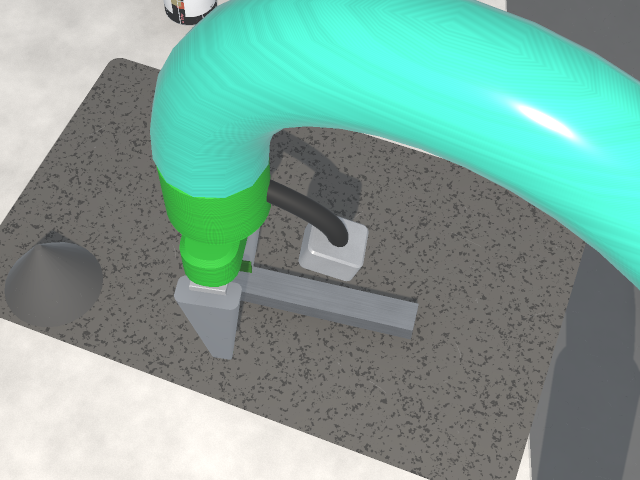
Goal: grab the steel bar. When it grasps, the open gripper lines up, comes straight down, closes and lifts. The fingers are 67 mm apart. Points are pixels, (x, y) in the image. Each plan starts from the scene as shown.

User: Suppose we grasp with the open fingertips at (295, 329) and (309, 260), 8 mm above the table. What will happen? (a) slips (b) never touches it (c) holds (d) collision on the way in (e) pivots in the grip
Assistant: c

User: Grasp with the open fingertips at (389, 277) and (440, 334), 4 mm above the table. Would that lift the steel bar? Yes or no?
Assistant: No

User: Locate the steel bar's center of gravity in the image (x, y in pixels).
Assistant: (306, 297)

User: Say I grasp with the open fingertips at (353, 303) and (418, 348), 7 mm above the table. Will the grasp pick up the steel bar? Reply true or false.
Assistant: false

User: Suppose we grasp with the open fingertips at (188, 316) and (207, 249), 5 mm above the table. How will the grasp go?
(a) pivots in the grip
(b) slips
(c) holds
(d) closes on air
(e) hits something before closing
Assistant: a

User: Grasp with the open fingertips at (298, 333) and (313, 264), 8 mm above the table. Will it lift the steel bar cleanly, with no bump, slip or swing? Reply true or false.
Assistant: true

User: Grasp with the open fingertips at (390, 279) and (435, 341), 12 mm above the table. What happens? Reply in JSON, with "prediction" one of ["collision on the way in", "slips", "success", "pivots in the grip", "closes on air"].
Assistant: {"prediction": "slips"}

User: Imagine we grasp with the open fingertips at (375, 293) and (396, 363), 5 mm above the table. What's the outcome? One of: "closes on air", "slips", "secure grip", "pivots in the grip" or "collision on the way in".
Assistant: pivots in the grip
